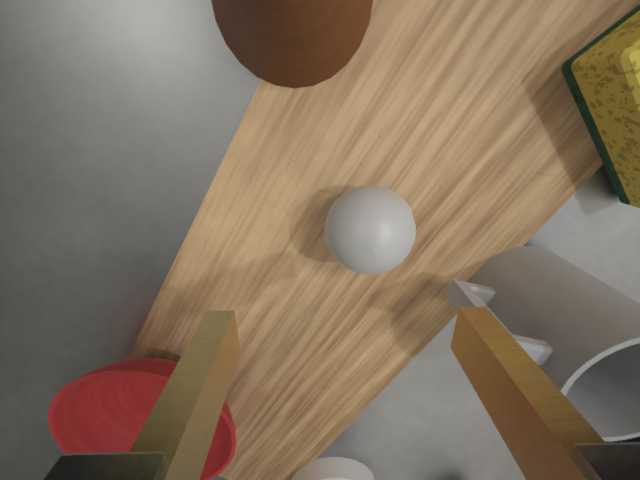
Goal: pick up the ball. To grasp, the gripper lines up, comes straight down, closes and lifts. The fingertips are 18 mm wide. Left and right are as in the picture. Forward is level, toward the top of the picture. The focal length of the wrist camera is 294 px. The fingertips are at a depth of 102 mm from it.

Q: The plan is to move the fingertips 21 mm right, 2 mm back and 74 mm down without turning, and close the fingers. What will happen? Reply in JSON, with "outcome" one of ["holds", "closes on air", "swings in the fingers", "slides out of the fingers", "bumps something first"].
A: {"outcome": "holds"}

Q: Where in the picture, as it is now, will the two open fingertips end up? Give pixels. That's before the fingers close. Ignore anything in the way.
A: (305, 245) and (433, 243)
